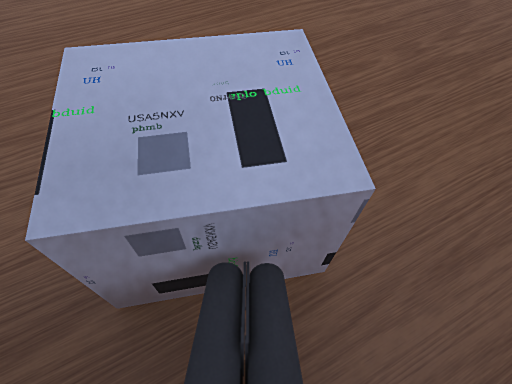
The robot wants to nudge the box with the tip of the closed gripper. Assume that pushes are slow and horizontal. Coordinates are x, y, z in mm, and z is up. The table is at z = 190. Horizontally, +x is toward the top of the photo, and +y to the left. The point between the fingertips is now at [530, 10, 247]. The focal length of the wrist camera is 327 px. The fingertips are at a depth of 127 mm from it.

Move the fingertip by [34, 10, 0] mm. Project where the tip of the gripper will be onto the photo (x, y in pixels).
[224, 209]

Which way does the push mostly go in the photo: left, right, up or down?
up

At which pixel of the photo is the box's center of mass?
[208, 171]

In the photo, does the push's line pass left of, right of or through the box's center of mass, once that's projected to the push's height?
Through it

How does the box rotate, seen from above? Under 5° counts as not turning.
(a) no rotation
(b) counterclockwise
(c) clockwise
a

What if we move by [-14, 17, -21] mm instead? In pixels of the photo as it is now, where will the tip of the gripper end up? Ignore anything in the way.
[205, 333]

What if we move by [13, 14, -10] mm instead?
[214, 260]
